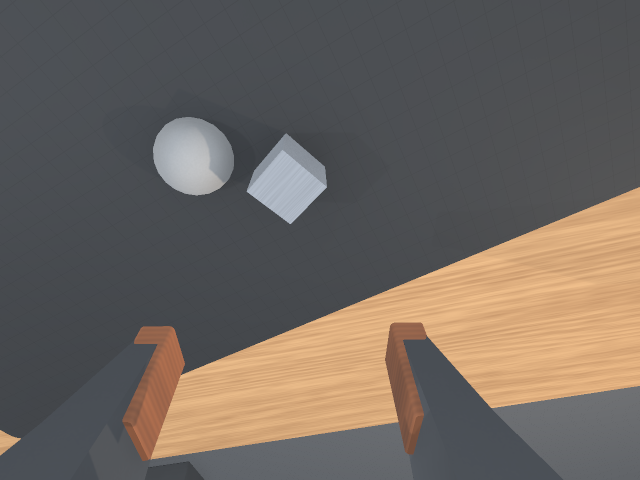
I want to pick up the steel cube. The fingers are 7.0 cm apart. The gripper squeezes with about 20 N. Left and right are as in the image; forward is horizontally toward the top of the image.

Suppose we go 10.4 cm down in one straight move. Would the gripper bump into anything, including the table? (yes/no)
yes
